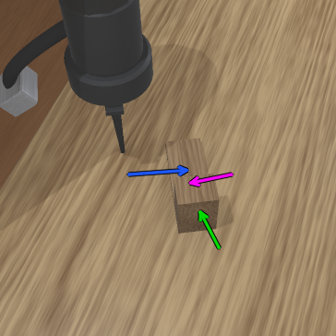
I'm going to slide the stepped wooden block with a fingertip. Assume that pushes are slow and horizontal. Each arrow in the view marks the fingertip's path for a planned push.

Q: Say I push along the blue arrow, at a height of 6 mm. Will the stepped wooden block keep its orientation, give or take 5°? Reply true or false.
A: false
